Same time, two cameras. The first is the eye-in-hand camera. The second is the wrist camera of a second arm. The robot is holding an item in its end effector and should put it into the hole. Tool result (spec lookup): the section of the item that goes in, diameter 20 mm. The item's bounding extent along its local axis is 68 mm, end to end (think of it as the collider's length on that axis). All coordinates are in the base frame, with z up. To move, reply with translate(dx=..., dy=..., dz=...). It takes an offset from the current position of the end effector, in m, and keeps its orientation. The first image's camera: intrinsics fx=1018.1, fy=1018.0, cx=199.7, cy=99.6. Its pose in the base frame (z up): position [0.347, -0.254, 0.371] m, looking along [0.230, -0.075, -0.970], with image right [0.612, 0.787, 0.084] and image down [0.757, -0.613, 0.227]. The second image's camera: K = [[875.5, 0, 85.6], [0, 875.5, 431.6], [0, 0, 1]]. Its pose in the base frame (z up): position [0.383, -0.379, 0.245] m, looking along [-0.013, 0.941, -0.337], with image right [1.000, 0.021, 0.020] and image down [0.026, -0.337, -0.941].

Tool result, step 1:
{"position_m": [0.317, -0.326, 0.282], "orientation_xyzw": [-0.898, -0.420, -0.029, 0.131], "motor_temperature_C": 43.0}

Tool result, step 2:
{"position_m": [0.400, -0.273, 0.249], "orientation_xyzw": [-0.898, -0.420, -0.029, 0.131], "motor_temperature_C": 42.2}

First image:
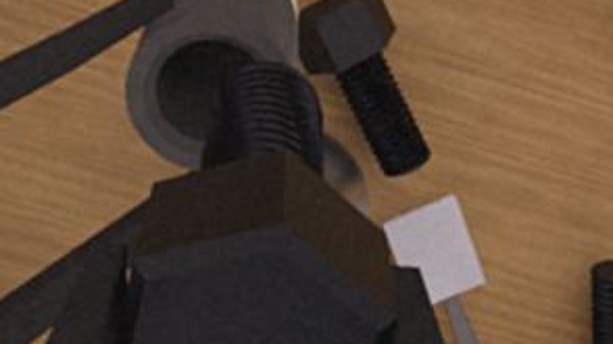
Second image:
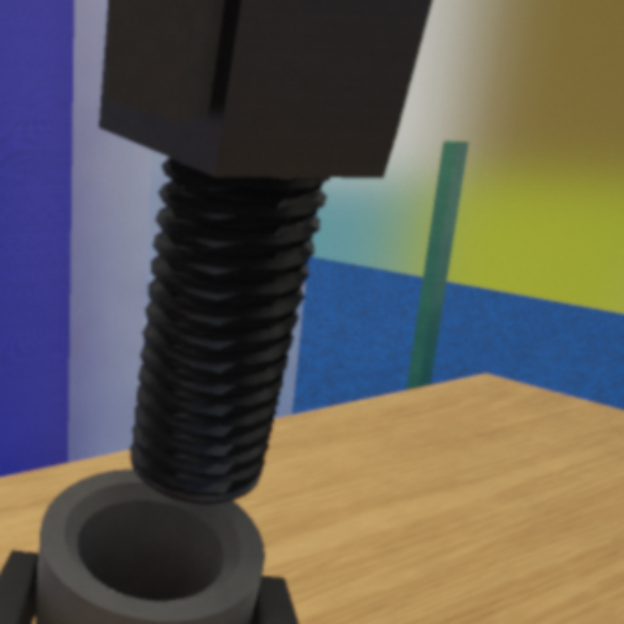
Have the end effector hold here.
translate(dx=0.000, dy=0.000, dz=0.000)

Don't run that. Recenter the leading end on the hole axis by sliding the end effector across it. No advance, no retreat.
translate(dx=-0.006, dy=-0.009, dz=-0.002)
